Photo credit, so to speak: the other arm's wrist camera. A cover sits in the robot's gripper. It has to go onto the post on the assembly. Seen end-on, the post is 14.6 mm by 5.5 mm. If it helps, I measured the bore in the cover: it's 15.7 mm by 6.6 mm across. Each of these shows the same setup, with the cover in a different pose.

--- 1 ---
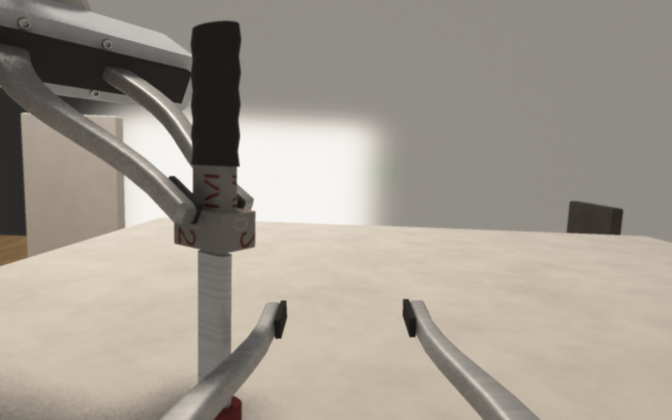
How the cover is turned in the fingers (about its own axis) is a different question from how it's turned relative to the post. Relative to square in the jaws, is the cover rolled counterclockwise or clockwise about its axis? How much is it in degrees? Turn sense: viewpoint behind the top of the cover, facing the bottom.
0°
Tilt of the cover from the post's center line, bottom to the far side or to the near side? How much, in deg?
0°
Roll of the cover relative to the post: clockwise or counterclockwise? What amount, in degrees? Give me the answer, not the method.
0°
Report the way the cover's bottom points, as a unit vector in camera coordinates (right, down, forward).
[-0.04, 0.99, 0.12]

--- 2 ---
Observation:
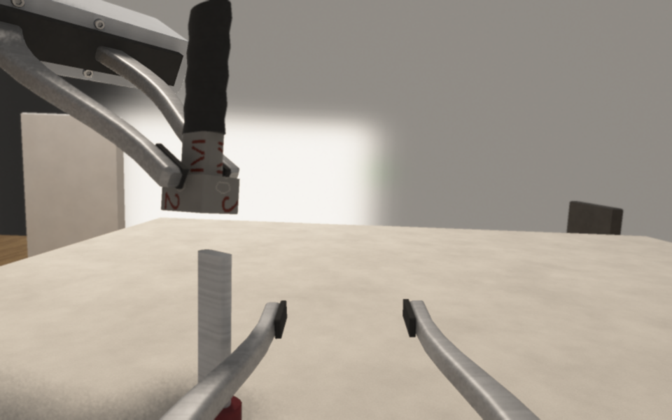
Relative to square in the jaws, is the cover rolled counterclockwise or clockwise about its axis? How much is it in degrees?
clockwise, 3°
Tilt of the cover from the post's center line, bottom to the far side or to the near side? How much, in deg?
near side, 6°
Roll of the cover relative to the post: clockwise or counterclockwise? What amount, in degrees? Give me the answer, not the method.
clockwise, 4°
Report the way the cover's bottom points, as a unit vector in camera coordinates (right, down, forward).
[-0.05, 1.00, 0.00]

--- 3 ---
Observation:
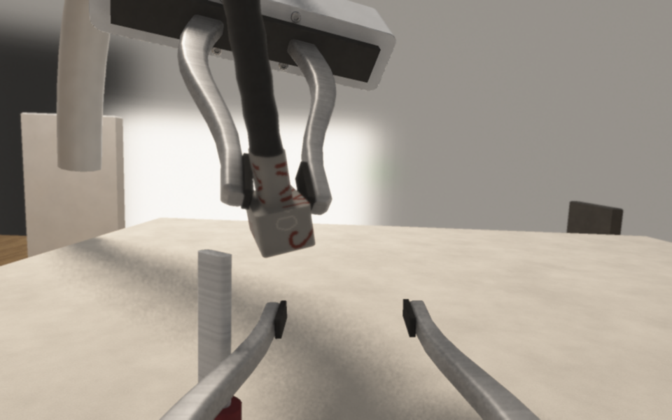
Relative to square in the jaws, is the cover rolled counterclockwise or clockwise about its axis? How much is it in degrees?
counterclockwise, 2°
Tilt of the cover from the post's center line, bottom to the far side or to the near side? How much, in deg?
far side, 12°
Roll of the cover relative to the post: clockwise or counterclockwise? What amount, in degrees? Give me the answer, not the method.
clockwise, 37°
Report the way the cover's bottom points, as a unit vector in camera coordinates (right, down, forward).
[0.11, 0.93, 0.35]

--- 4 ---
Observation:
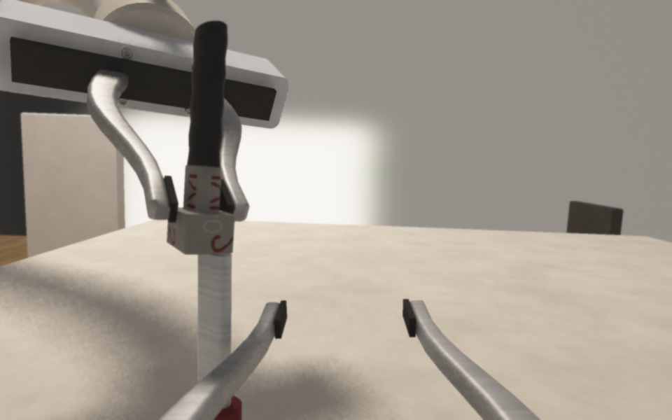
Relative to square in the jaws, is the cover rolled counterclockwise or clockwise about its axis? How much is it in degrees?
counterclockwise, 3°
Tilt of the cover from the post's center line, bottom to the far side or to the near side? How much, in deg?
near side, 2°
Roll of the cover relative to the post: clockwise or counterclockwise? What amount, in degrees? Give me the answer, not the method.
clockwise, 22°
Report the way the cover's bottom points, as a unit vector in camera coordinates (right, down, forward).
[-0.08, 1.00, 0.06]

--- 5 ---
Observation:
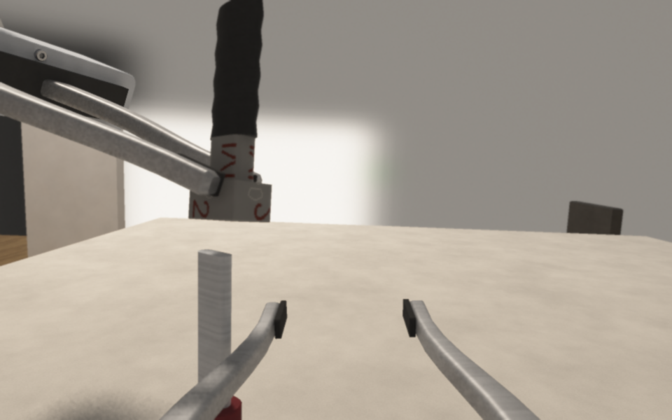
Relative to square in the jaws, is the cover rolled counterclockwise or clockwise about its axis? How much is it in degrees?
clockwise, 20°
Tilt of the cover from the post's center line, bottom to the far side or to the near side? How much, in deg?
near side, 8°
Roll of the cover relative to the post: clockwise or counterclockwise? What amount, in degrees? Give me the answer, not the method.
clockwise, 5°
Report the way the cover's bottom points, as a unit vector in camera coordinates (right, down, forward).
[-0.05, 1.00, -0.03]

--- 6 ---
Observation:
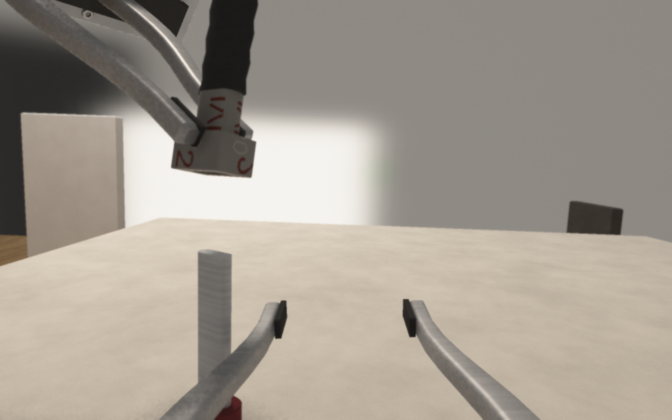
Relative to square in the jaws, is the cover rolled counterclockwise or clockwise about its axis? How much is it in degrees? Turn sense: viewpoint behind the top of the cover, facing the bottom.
clockwise, 4°
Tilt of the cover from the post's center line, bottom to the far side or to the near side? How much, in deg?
near side, 7°
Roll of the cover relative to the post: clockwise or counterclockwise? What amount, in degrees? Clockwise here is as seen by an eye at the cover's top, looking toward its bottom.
clockwise, 1°
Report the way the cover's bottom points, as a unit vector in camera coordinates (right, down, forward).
[-0.12, 0.99, -0.03]

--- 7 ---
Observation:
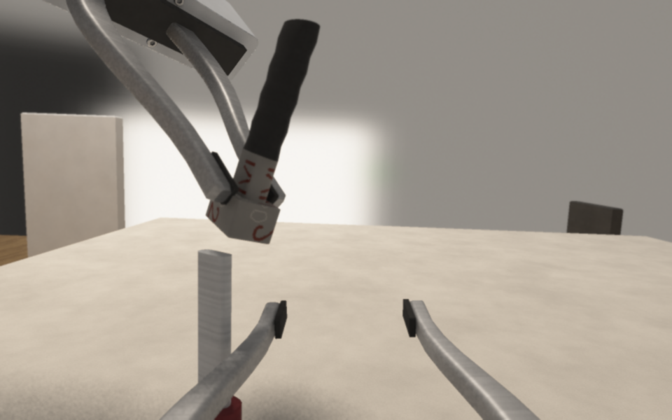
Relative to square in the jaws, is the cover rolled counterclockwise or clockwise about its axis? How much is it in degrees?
clockwise, 21°
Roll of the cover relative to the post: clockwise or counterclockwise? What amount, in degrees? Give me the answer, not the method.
clockwise, 21°
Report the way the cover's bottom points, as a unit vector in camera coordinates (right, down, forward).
[-0.32, 0.94, 0.11]

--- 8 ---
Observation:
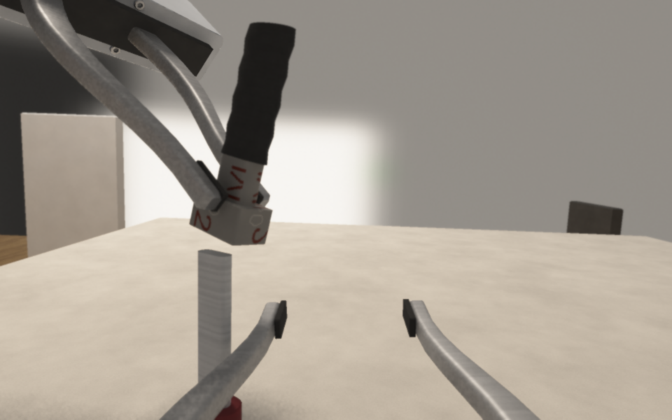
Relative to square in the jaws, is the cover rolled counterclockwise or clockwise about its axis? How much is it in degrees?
clockwise, 7°
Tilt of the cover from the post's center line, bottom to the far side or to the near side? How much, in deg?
far side, 4°
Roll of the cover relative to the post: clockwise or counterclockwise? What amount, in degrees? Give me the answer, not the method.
clockwise, 2°
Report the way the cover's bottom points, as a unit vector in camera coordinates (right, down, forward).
[-0.24, 0.96, 0.13]
